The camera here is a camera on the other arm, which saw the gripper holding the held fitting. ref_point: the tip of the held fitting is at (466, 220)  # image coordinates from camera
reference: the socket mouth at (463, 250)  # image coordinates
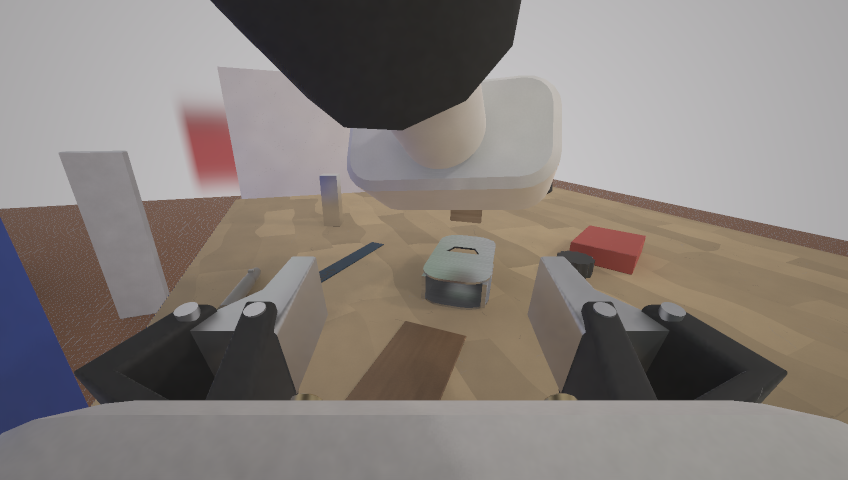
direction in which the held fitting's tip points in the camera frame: [-0.02, 0.94, 0.34]
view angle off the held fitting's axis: 74 degrees
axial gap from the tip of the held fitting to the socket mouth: 26 mm
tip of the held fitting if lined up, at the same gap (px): (465, 221)
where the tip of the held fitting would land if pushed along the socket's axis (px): (464, 249)

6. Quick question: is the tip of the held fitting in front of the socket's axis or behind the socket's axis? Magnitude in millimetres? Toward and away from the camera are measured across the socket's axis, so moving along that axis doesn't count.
Can't tell exactly from this view: probably between 6 mm in front and 4 mm behind. I'd look again from closer, or from another side.
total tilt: 0 degrees
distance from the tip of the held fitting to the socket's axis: 3 mm
